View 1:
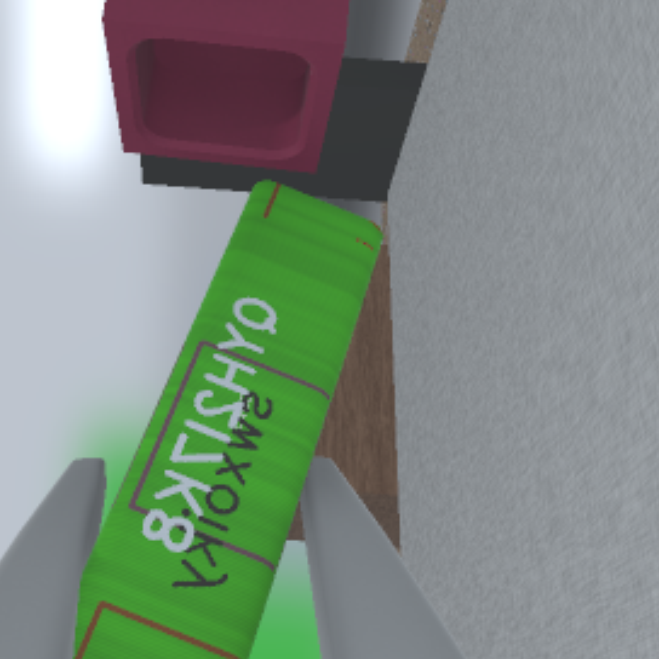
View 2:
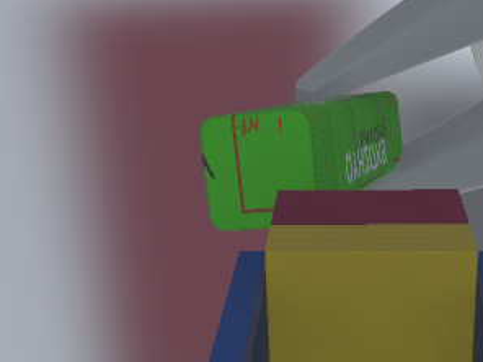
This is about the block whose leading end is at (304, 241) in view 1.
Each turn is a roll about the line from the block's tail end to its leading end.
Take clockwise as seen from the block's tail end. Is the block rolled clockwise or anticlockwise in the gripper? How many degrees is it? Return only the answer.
12 degrees clockwise
